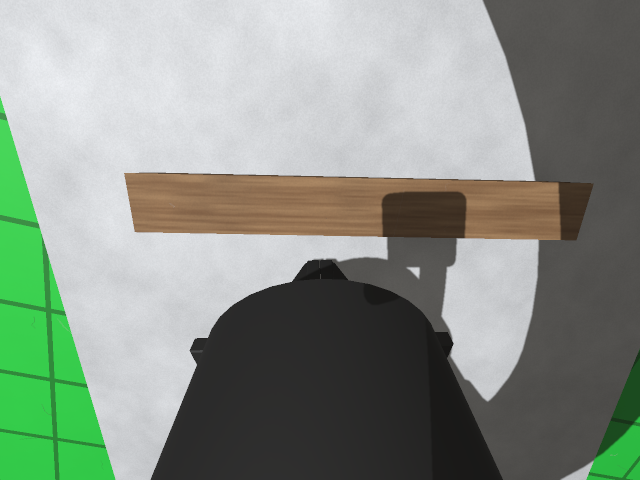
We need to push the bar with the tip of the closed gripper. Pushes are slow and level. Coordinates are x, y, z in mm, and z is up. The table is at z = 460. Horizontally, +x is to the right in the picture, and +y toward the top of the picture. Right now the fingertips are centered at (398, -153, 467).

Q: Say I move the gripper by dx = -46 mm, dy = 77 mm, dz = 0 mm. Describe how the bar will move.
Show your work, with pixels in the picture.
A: The push goes from (319, 266) to (223, 116).
In the picture, it goes mostly up.
The center of mass is at (356, 205).
The push's line passes left of the center of mass.
Pushing up, left of the center of mass, turns it clockwise.
Answer: It slides, and turns clockwise by about 25° (seen from above).
